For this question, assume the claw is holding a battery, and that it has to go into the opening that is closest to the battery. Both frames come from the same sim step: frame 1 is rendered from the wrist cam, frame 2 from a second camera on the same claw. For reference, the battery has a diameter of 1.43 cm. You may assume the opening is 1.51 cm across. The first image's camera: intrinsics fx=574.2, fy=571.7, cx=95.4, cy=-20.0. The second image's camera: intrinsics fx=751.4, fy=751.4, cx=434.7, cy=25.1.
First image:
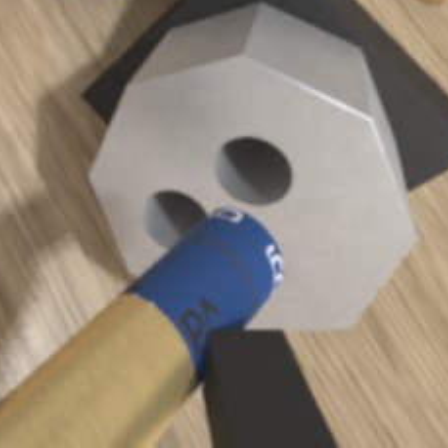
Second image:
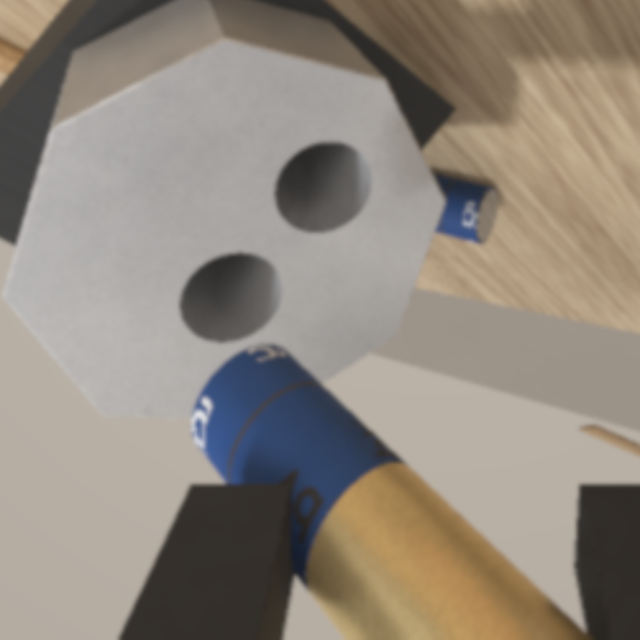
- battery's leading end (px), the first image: (242, 248)
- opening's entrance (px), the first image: (252, 171)
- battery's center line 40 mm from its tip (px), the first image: (65, 435)
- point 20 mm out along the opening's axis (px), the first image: (238, 236)
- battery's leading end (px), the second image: (244, 397)
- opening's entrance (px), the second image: (232, 298)
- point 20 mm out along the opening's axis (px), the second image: (250, 387)
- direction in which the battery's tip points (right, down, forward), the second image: [-0.67, -0.19, 0.71]
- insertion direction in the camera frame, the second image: [-0.36, -0.24, 0.90]
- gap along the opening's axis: 22.1 mm
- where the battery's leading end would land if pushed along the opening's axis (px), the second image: (225, 296)
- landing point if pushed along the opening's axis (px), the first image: (256, 174)
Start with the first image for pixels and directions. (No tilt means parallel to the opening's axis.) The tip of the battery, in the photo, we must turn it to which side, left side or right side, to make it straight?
left
